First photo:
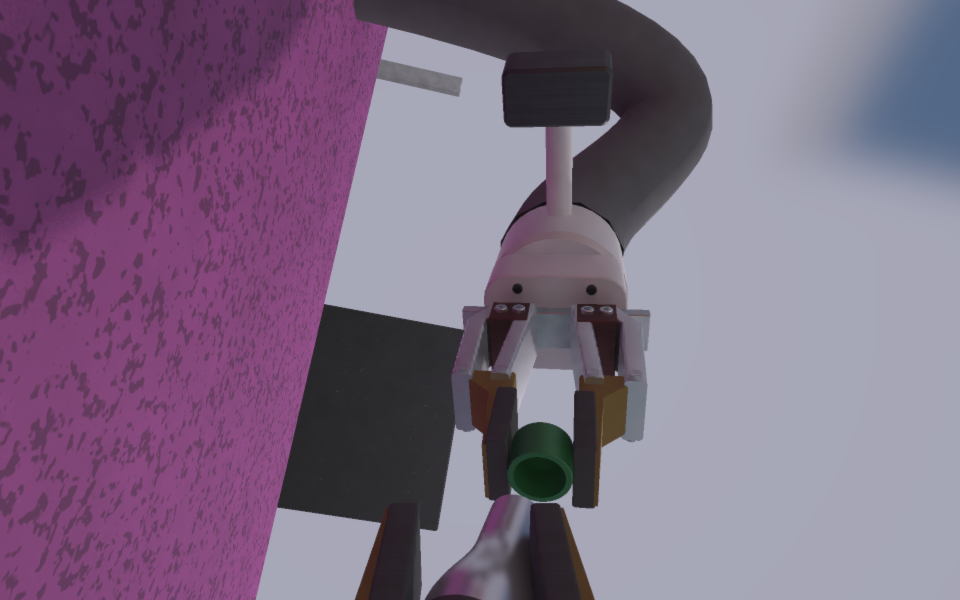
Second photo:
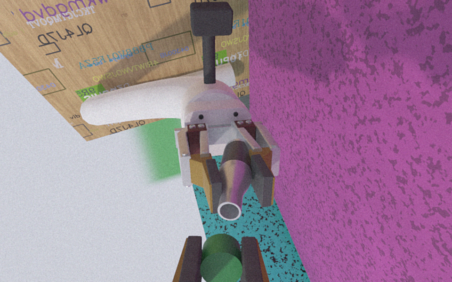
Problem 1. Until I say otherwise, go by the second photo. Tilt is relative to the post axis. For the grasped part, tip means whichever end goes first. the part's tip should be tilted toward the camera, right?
yes

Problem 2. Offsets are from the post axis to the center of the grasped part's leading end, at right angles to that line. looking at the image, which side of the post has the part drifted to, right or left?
left

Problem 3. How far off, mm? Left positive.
1 mm

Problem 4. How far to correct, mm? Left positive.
-1 mm

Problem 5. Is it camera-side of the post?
No.

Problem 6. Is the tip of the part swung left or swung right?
It's swung left.

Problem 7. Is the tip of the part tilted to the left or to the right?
The tip is tilted to the left.

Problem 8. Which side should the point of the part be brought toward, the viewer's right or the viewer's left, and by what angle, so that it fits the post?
The viewer's right, 6°
